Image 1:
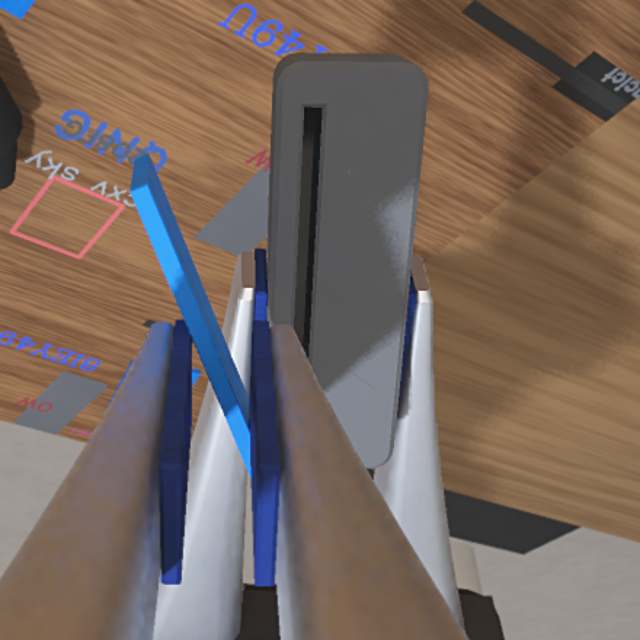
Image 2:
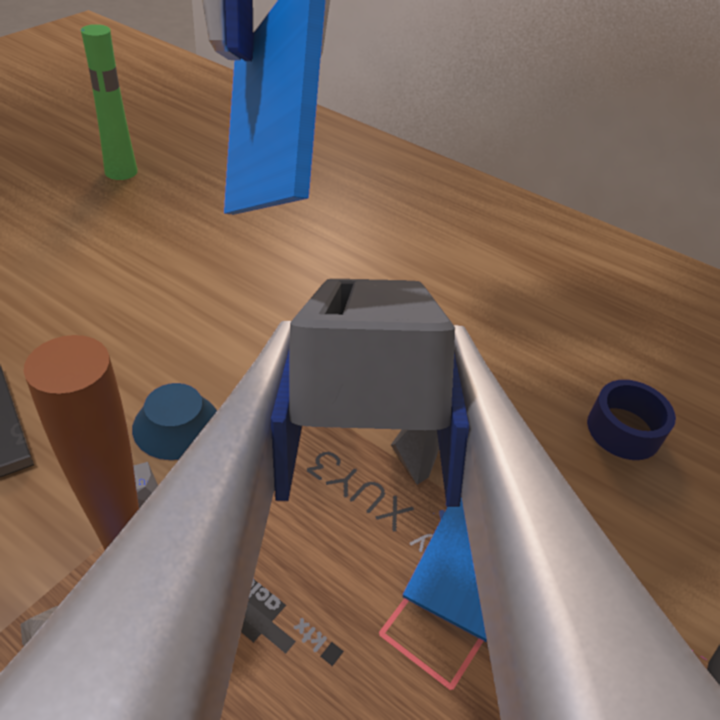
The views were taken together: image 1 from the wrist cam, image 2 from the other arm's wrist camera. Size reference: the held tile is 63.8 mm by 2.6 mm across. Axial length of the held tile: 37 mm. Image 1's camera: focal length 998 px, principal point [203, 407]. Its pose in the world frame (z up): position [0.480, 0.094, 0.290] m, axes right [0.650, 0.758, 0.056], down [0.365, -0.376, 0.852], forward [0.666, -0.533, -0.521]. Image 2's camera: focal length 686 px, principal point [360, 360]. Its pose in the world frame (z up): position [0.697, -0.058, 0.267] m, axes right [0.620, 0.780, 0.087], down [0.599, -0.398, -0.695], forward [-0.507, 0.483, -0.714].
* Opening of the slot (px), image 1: [304, 281]
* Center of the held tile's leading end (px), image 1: [212, 327]
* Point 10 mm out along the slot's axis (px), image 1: [308, 298]
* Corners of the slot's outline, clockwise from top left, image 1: [304, 107], [322, 107], [304, 433], [288, 433]
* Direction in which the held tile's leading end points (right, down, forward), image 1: [-0.05, -0.35, 0.94]
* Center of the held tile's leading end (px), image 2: [257, 208]
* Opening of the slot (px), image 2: [341, 293]
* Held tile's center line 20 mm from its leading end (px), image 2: [265, 107]
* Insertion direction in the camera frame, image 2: [-0.02, 0.98, 0.20]
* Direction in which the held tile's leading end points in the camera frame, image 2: [-0.10, 0.99, 0.13]
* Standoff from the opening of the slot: 17.5 mm
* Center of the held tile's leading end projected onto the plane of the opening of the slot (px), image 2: [258, 293]
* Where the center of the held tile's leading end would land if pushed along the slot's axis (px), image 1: [213, 296]
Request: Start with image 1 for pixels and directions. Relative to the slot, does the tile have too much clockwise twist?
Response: No.
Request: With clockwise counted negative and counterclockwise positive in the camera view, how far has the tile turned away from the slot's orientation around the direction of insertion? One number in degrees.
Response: +22°
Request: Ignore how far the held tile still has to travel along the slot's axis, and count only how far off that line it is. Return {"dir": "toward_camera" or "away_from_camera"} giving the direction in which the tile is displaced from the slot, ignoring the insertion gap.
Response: {"dir": "away_from_camera"}
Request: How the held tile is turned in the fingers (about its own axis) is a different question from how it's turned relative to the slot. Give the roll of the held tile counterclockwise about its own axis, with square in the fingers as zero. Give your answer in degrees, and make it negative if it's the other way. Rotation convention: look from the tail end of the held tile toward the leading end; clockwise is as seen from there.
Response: 22
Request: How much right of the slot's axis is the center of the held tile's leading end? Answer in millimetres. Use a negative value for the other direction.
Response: -17.7
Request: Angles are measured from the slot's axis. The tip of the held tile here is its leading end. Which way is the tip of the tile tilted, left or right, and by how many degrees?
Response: Left, 4 degrees
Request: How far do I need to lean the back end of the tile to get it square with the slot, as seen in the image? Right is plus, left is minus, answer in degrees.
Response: -4°
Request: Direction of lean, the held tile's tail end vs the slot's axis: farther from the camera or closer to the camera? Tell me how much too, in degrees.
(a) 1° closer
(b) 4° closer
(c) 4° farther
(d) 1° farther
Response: b
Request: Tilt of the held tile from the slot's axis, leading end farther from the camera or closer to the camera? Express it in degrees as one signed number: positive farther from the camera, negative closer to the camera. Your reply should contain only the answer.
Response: 4
